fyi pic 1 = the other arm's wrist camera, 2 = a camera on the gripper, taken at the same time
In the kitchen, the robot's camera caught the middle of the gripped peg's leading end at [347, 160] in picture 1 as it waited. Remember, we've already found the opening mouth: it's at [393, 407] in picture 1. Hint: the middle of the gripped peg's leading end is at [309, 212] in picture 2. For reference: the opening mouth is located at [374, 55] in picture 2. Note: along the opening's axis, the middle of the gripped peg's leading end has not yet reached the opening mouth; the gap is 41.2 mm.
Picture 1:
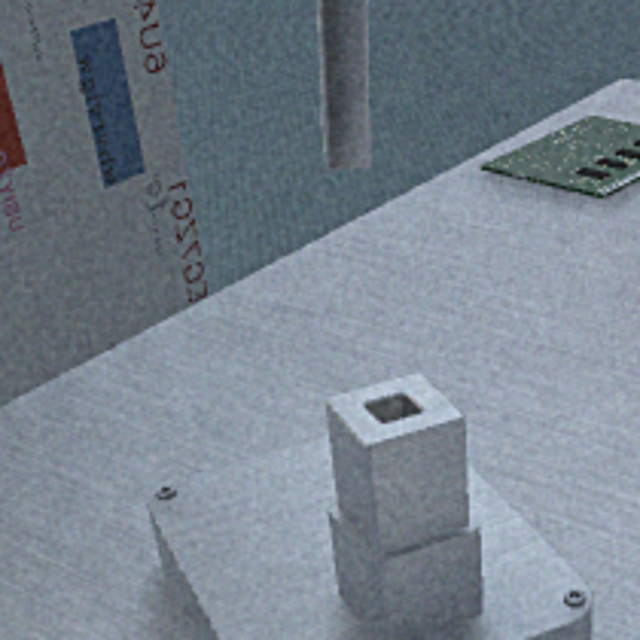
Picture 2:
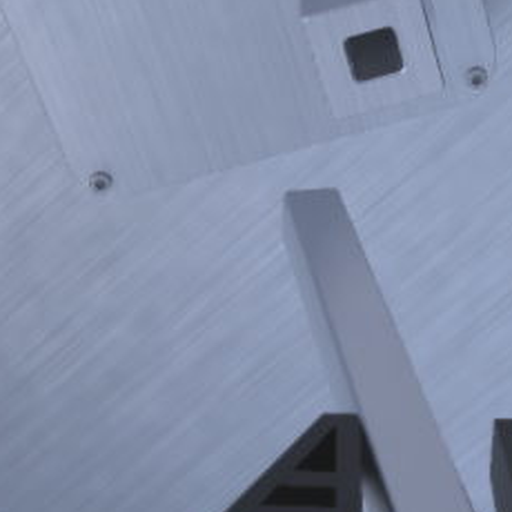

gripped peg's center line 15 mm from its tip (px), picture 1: [344, 71]
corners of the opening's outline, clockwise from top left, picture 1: [363, 403], [405, 391], [425, 411], [382, 423]
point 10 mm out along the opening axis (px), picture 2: [380, 83]
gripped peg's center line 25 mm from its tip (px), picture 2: [350, 322]
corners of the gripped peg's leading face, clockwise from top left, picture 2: [285, 192], [335, 188], [333, 232], [284, 236]
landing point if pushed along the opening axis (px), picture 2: [300, 74]
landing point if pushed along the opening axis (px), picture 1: [368, 378]
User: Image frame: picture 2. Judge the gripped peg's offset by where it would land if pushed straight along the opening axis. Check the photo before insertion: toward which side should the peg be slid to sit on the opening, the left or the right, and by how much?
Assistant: The right, 12.5 mm
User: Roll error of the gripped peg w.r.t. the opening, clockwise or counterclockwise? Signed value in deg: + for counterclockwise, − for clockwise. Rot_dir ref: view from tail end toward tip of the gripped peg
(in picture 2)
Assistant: -18
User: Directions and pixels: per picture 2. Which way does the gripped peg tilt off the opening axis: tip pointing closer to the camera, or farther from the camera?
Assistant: farther
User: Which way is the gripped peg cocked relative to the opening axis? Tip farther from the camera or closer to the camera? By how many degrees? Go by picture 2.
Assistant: 2 degrees farther
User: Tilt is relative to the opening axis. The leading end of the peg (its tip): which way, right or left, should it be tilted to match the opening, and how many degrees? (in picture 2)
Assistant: Right, 9°
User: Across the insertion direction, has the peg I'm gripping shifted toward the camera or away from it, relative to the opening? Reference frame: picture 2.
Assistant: It has shifted away from the camera.
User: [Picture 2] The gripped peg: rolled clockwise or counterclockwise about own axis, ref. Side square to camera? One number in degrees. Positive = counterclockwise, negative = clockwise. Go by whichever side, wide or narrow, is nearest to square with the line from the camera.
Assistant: -20
